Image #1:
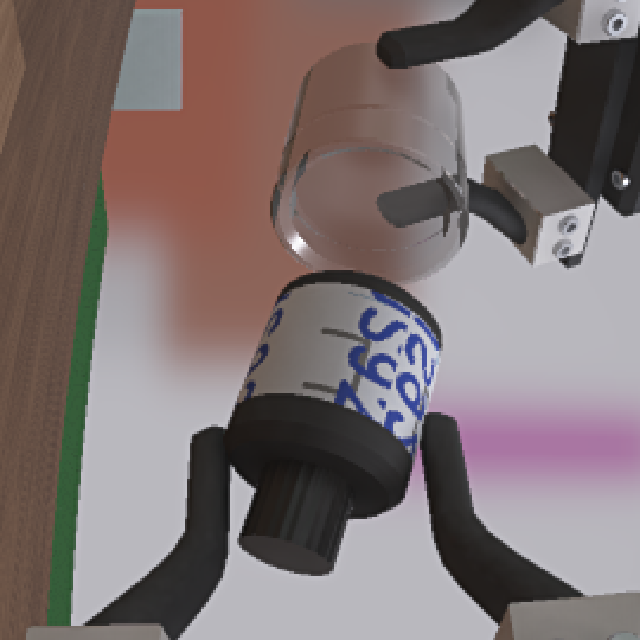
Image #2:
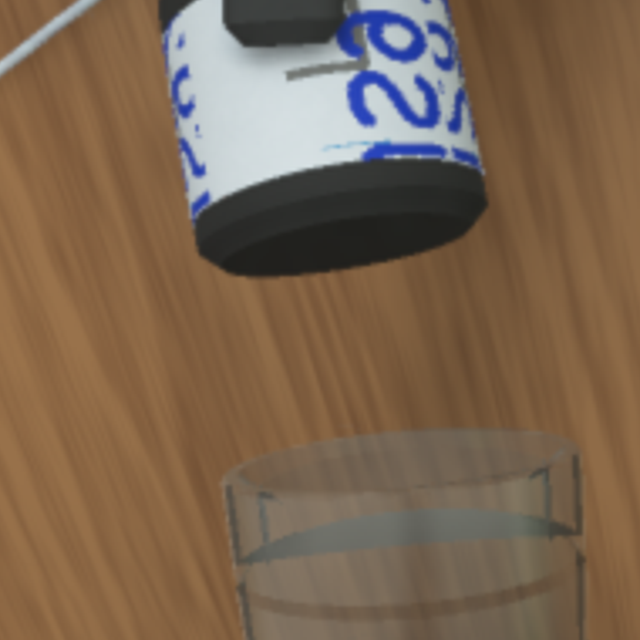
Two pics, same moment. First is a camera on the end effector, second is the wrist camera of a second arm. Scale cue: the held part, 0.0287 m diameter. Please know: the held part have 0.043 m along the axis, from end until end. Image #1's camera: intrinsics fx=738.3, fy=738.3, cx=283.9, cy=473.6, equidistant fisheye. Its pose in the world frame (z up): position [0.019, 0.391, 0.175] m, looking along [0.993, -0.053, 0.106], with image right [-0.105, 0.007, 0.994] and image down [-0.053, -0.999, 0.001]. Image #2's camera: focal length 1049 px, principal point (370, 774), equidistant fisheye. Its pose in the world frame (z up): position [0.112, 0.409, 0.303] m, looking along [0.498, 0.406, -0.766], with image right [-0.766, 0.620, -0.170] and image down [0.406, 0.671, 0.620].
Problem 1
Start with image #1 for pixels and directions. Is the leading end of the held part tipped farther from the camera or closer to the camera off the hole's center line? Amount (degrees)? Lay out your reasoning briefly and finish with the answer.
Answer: If it were straight, the held part would be seen about 48° from end-on
It's seen about 54° from end-on
Its rear end leans 54 - 48 = 6° farther from the camera, so its leading end points closer to the camera
Final answer: Closer, 6 degrees
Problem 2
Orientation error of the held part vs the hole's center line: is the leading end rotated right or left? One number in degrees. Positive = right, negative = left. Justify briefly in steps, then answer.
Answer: Leading end at (361, 319)
30 mm back along its center line: (311, 476)
If it were straight, that would be at (344, 474)
The difference has a component of 32.9 px left
At about 6.79 px/mm, that's 32.9 / 6.79 = 4.8 mm
Its rear end leans asin(4.8 / 30) = 9° that way, so its leading end points right
Final answer: +9
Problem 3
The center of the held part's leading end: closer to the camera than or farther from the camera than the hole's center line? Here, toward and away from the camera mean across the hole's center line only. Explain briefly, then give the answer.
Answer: Image #1: leading end at (361, 319), hole at (369, 220)
Image #2: leading end at (346, 246), hole at (400, 455)
Let g be the gap along the axis, d the offset away from image #1's camera, and s the offset to the right in image #1
s ≈ 0.4 mm
In image #1 it looks 16.7 mm out along the axis: 0.65 g + 0.76 d = 16.7
In image #2 it looks 21.4 mm out along the axis: 0.99 g + 0.01 d - 0.17 s = 21.4
Solving: g = 21.6 mm, d = 3.5 mm
Final answer: Farther
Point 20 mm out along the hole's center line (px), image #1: (361, 298)
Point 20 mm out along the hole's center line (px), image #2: (381, 261)
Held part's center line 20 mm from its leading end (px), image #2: (313, 66)
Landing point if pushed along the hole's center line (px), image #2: (368, 458)
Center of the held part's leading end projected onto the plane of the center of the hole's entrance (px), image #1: (369, 234)
